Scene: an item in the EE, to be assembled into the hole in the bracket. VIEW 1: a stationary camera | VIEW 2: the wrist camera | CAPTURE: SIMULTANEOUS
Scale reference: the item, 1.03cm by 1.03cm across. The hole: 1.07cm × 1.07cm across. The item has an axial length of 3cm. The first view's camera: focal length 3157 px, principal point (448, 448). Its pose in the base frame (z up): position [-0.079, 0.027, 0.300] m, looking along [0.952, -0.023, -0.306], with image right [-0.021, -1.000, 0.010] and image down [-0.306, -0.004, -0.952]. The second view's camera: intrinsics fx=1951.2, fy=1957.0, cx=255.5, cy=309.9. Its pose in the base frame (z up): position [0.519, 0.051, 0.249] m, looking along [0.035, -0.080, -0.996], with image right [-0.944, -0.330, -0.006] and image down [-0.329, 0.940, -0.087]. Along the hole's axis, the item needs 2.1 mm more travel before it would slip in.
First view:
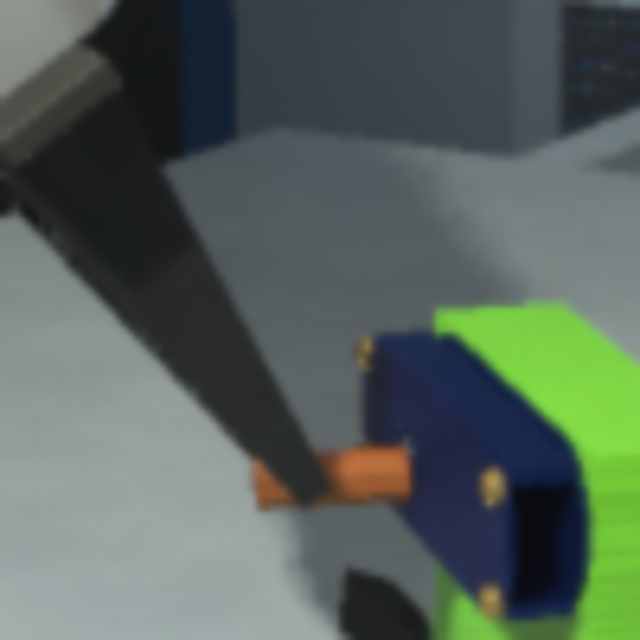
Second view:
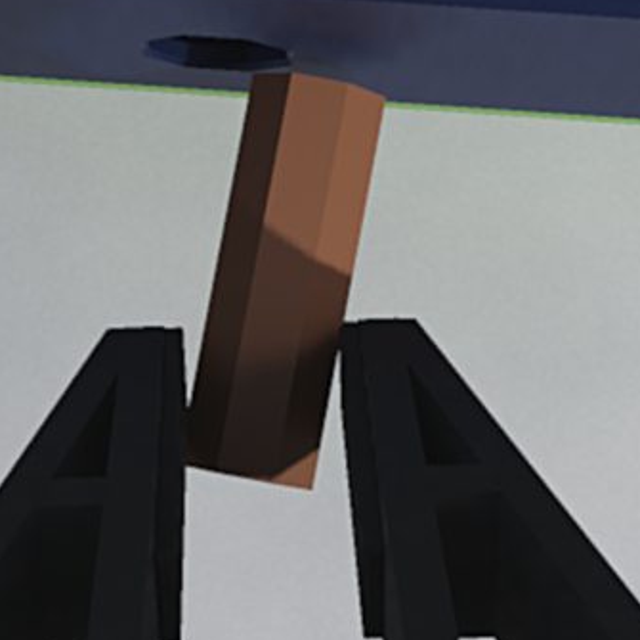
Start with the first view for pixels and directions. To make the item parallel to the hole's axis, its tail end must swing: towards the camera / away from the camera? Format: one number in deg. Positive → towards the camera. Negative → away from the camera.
7
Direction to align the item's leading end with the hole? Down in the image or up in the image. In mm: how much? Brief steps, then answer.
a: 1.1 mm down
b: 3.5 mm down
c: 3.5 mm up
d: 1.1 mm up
Tip at (405, 473), hole at (404, 456)
Gap along the axis ≈ 2.1 mm
Pushed straight in, it lands at (415, 472)
Its miss has a component of 17.3 px down in the image
Scale that way ≈ 4.94 px/mm
Offset = 17.3 / 4.94 = 3.5 mm
So: c
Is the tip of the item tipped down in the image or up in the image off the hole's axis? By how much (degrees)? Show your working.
Tip at (405, 473)
30 mm back along its center line: (256, 483)
If it were straight, that would be at (259, 485)
The difference has a component of 2.6 px up in the image
At about 5.02 px/mm, that's 2.6 / 5.02 = 0.5 mm
Its tail end leans asin(0.5 / 30) = 1° that way, so its tip points down in the image
So: 1° down
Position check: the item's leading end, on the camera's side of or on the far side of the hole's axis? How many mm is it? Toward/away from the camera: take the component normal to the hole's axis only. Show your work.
The first view: tip at (405, 473), hole at (404, 456)
The second view: tip at (318, 90), hole at (216, 54)
Let g be the gap along the axis, d the offset away from the first view's camera, and s the offset downward in the first view
s ≈ 3.5 mm
In the first view it looks 0.1 mm out along the axis: 0.97 g + 0.26 d = 0.1
In the second view it looks 8.0 mm across the axis (right is positive): -0.93 d + 0.36 s = 8.0
Solving: g = 2.0 mm, d = -7.2 mm
So: 7.2 mm to the camera's side
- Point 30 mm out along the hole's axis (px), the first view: (260, 468)
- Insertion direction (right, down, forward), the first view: [0.96, -0.08, 0.27]
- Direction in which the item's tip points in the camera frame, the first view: [0.99, -0.06, 0.16]
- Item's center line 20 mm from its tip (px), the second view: (270, 345)
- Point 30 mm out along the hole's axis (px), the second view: (188, 446)
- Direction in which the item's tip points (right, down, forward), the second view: [0.19, -0.98, 0.06]
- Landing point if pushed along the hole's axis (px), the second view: (320, 63)
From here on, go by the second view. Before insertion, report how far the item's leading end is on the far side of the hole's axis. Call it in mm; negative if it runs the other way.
0.9
